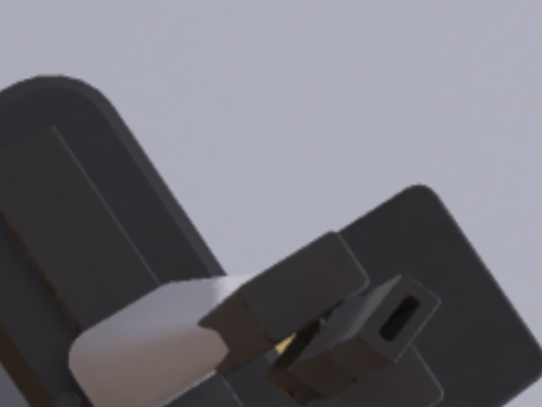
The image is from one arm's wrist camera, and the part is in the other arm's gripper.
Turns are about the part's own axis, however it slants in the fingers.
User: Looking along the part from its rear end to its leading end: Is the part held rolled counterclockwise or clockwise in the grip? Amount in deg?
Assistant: 18.9 degrees clockwise
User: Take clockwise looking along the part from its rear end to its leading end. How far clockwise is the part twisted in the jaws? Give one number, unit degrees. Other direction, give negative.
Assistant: 18.9
